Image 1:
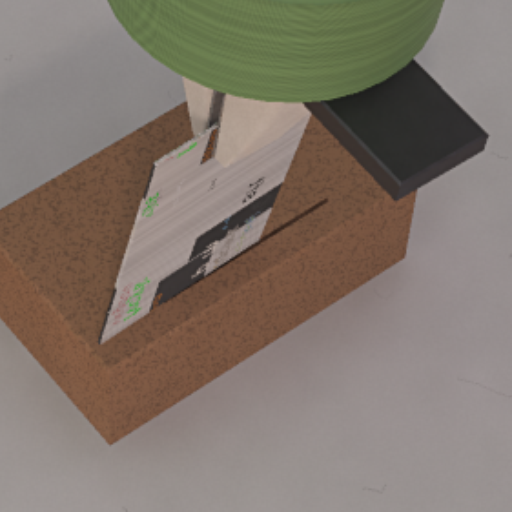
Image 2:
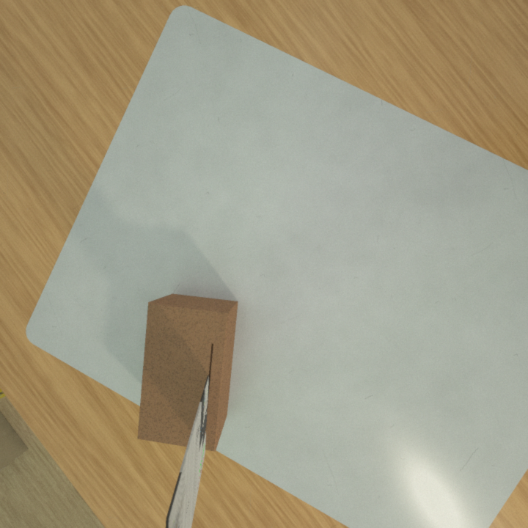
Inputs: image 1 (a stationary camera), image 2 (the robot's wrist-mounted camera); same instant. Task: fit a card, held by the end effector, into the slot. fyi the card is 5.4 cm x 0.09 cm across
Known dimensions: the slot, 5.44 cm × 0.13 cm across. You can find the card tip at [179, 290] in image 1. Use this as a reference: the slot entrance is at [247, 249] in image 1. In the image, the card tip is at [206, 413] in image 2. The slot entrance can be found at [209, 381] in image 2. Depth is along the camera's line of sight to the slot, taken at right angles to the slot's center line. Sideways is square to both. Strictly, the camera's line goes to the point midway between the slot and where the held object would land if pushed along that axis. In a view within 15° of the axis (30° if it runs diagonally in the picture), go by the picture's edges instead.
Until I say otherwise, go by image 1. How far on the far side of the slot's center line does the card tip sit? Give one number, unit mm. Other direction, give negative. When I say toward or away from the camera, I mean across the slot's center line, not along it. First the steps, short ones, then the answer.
Image 1: tip at [179, 290], slot at [247, 249]
Image 2: tip at [206, 413], slot at [209, 381]
Let g be the gap along the axis, d the offset away from image 1's camera, and s the offset to the right in image 1
s ≈ -16.9 mm
In image 1 it looks -11.8 mm out along the axis: 0.59 g + 0.81 d + 0.02 s = -11.8
In image 2 it looks 17.9 mm out along the axis: 0.57 g - 0.25 d - 0.78 s = 17.9
Solving: g = 1.6 mm, d = -15.3 mm
So: -15.3

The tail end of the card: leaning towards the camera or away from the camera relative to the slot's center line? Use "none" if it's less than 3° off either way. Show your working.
Tip at [179, 290]
50 mm back along its center line: [216, 189]
If it were straight, that would be at [183, 170]
The difference has a component of 15.3 px towards the camera
At about 3.35 px/mm, that's 15.3 / 3.35 = 4.6 mm
Its tail end leans asin(4.6 / 50) = 5° that way, so its tip points away from the camera
So: towards

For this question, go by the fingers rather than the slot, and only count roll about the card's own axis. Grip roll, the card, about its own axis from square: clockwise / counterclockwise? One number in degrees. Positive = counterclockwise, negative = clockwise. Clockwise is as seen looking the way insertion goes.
3

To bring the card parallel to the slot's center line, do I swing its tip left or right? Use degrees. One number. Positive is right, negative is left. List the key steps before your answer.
Tip at [179, 290]
50 mm back along its center line: [216, 189]
If it were straight, that would be at [183, 170]
The difference has a component of 34.1 px right
At about 4.22 px/mm, that's 34.1 / 4.22 = 8.1 mm
Its tail end leans asin(8.1 / 50) = 9° that way, so its tip points left
So: 9

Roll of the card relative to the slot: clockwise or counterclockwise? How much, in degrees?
counterclockwise, 3°
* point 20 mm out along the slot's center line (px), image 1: [250, 202]
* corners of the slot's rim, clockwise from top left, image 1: [165, 297], [323, 199], [326, 202], [168, 300]
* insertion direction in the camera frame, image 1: [0.01, 0.55, 0.83]
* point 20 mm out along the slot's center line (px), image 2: [198, 400]
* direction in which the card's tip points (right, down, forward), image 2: [-0.11, 0.01, 0.99]
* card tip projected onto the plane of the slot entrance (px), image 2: [207, 412]
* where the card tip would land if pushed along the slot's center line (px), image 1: [179, 294]
